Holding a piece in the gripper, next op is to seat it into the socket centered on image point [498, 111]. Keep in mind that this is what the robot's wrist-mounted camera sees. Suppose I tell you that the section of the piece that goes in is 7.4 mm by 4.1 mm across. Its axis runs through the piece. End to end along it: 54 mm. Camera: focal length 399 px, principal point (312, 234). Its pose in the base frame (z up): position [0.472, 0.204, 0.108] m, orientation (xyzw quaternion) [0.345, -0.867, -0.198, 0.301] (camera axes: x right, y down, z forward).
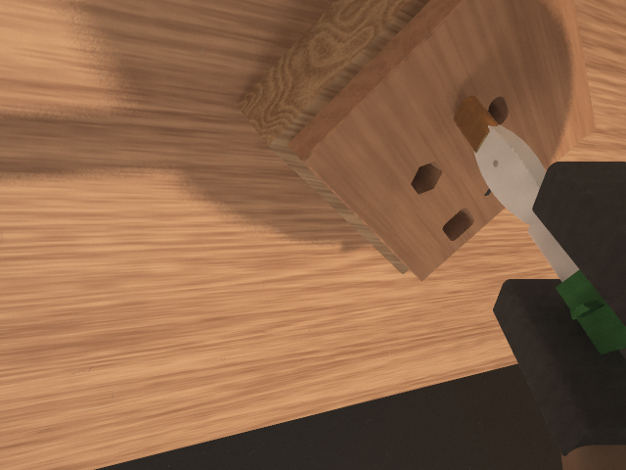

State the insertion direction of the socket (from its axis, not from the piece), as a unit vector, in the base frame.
[0.00, 0.00, -1.00]
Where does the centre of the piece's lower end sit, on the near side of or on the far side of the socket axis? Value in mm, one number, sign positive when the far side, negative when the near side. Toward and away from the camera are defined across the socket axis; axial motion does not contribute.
-13
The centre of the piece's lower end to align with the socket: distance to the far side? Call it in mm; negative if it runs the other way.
13
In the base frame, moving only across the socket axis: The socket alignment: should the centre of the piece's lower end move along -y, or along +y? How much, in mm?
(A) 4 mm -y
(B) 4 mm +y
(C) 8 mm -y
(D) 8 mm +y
C
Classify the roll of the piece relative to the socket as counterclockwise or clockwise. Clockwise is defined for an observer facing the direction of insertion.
clockwise
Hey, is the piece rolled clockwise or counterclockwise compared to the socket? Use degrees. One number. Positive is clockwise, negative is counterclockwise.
39
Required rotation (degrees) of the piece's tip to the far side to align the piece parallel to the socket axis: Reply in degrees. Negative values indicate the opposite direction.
4
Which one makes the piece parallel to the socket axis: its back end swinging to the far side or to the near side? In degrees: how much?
near side, 4°
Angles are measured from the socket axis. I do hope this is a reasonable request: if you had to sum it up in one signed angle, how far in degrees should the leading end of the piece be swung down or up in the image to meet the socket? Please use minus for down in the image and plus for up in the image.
-20°
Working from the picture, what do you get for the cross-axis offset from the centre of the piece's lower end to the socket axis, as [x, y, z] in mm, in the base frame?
[-10.4, -8.1, 0.0]
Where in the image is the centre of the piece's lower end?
(464, 109)
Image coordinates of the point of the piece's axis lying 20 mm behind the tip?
(513, 175)
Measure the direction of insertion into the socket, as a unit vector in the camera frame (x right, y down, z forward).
[-0.39, -0.55, 0.74]
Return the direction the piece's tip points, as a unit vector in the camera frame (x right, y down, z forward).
[-0.28, -0.81, 0.52]
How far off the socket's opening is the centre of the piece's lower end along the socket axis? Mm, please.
2 mm
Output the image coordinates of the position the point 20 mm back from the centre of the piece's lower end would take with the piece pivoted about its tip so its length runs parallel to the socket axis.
(537, 143)
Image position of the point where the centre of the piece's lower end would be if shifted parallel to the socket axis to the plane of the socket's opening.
(457, 105)
